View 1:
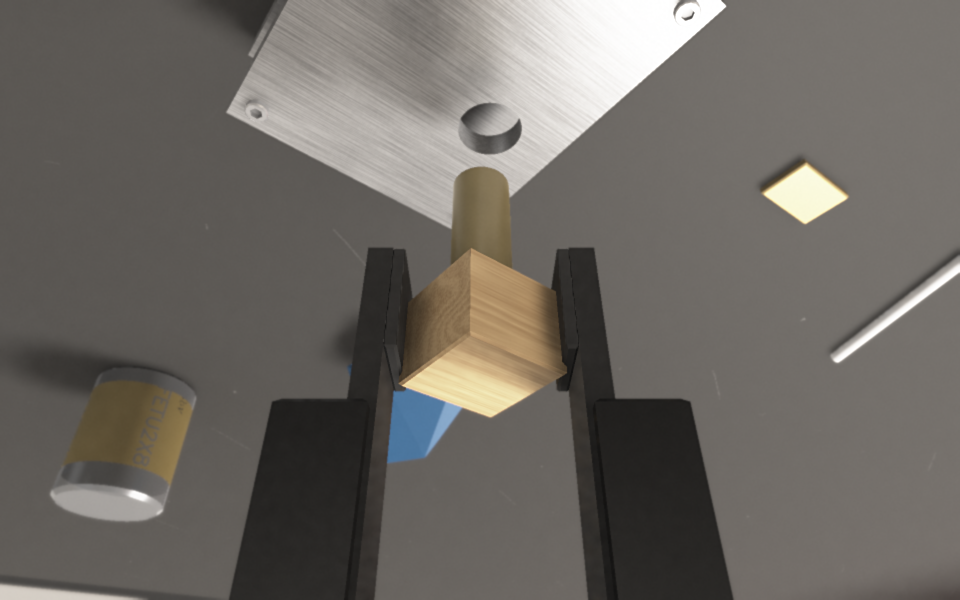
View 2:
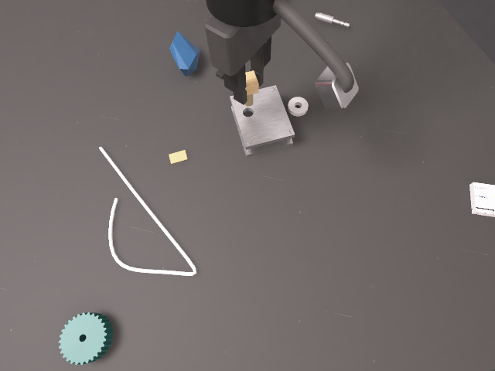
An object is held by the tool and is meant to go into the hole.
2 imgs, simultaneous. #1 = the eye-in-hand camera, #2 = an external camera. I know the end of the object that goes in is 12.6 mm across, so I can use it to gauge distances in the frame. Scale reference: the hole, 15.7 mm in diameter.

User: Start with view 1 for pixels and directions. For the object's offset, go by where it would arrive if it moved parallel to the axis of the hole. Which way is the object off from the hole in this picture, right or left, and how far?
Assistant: Left, 2 mm
